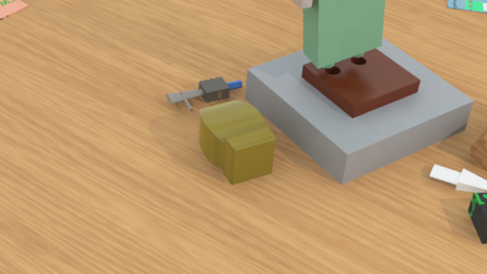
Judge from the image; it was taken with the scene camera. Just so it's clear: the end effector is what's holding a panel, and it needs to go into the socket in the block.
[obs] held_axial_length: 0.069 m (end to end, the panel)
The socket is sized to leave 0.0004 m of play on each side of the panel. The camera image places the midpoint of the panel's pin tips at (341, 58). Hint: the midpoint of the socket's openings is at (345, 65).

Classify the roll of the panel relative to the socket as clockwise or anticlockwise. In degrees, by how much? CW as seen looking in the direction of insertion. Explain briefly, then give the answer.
Across its tip, its midline runs from (320, 66) to (363, 51)
Matched to the socket, that would run from (322, 68) to (360, 49)
So it's rolled about 9° clockwise
Final answer: Clockwise, 9 degrees
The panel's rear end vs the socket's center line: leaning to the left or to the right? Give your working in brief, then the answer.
Tip at (341, 58)
30 mm back along its center line: (343, 14)
If it were straight, that would be at (350, 11)
The difference has a component of 5.9 px to the left
At about 1.88 px/mm, that's 5.9 / 1.88 = 3.1 mm
Its rear end leans asin(3.1 / 30) = 6° that way, so its tip points to the right
Final answer: Left
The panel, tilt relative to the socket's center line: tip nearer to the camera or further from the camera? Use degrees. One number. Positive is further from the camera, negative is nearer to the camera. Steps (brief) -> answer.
If it were straight, the panel would be seen about 58° from end-on
It's seen about 52° from end-on
Its rear end leans 58 - 52 = 6° nearer to the camera, so its tip points further from the camera
Final answer: 6
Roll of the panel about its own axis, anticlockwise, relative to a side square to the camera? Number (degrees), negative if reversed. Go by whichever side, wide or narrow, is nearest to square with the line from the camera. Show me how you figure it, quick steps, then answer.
Across its tip, its midline runs from (320, 66) to (363, 51)
Square to the camera, that would run from (317, 58) to (366, 59)
So it's rolled about 32° anticlockwise
Final answer: 32
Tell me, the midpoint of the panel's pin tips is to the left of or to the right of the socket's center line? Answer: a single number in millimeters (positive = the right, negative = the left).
-2.7
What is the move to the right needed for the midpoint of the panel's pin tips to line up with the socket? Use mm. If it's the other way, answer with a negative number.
2.7
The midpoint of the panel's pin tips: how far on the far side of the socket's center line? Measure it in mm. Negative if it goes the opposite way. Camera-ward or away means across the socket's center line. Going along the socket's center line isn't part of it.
-1.7
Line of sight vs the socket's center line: 57 degrees
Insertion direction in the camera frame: [-0.04, 0.73, 0.68]
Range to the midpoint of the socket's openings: 47.6 cm
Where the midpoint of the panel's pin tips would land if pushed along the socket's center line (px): (340, 66)
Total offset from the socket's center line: 3.2 mm
